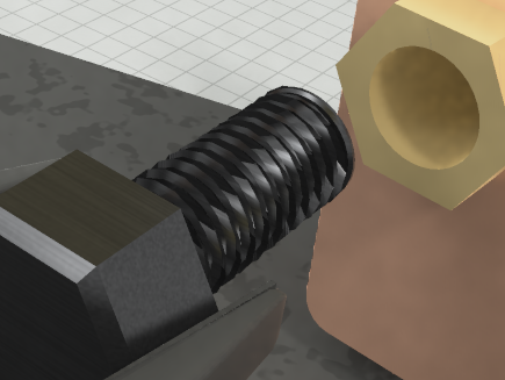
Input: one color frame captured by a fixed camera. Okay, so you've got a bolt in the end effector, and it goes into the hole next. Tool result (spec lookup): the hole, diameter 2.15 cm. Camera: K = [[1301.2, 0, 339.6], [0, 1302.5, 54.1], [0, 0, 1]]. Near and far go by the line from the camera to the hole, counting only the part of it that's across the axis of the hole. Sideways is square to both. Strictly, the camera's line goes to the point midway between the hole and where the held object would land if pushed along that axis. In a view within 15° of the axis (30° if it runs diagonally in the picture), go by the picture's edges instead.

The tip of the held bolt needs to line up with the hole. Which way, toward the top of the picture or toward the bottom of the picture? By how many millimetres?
down, 5 mm
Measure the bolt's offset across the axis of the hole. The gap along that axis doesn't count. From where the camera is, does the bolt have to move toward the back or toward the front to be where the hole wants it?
front
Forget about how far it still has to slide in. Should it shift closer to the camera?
Yes
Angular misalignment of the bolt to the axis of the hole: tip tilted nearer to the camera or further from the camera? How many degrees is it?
nearer, 1.9°
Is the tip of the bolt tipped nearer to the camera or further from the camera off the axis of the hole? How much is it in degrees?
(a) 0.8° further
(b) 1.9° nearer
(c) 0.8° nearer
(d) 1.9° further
b
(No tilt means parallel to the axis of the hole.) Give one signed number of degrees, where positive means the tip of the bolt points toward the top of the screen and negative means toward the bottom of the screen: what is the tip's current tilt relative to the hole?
3.6
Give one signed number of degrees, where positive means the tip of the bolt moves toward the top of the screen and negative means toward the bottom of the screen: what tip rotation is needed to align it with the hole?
-3.6
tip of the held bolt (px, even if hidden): (306, 141)
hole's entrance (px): (422, 108)
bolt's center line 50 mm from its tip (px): (78, 303)
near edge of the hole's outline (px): (467, 81)
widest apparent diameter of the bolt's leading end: 115 px
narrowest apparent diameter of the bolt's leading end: 79 px
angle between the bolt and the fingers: 7.5°
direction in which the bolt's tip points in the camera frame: [0.57, -0.37, 0.73]
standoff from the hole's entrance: 18 mm
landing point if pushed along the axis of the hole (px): (373, 102)
